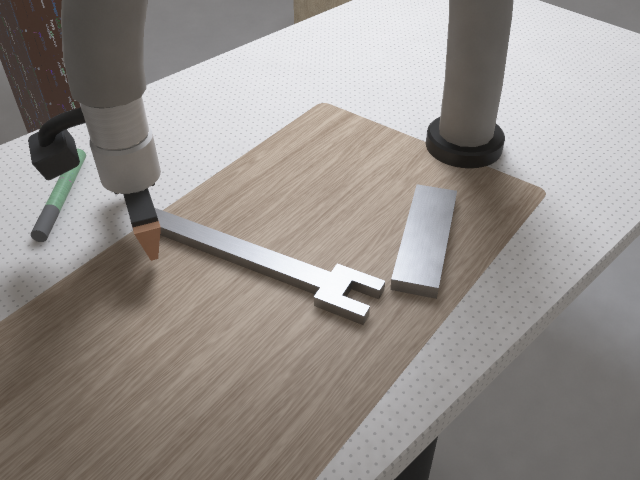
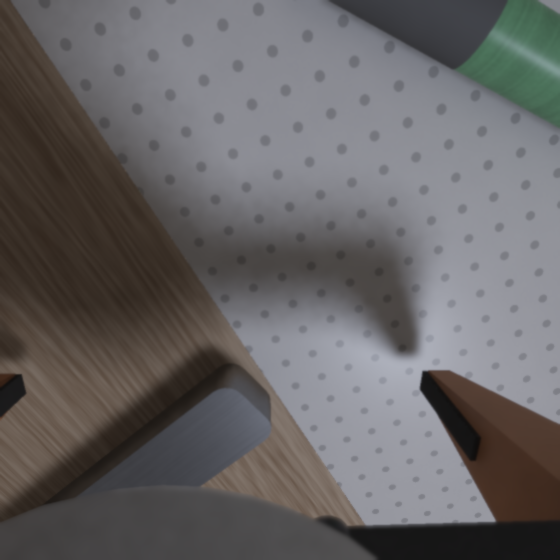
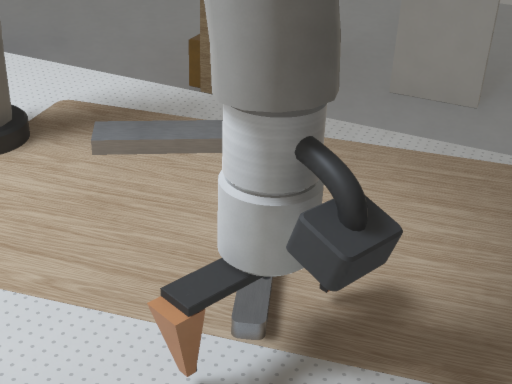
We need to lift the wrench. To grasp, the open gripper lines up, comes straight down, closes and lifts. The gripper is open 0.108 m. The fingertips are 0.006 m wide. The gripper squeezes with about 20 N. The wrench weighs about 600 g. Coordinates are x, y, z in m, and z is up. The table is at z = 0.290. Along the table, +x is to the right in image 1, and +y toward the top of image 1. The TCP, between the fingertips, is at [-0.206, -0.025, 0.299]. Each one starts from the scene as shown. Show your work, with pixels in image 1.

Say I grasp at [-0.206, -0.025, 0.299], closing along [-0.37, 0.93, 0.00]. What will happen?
Open fingertips: [133, 190] and [153, 255]
Their height above the table: 0.009 m
Way in: clear.
The fingers overlap it by 0.003 m from their tips.
They meet a corner or a slope.
That's too steep for friction to hold.
Answer: It slips out as the fingers close.

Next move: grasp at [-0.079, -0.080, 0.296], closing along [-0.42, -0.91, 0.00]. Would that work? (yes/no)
Open fingertips: [235, 300] and [289, 227]
Their height above the table: 0.006 m
Way in: clear.
The fingers overlap it by 0.007 m from their tips.
Width at the pads: 0.021 m
Once gripped, the pads press on it head-on.
Weight: about 600 g
Center of mass: [263, 261], 0.001 m horizontally from the middle of where it's gripped
The pads can hold that.
Answer: yes

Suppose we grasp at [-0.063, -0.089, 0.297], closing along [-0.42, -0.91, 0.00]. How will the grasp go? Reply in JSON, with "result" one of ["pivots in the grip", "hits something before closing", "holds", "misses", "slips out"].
Open fingertips: [252, 306] and [305, 232]
Their height above the table: 0.007 m
Way in: clear.
The fingers overlap it by 0.006 m from their tips.
Width at the pads: 0.020 m
Once gripped, the pads press on it head-on.
Weight: about 600 g
Center of mass: [263, 261], 0.019 m horizontally from the middle of where it's gripped
The pads can hold that.
Answer: {"result": "holds"}
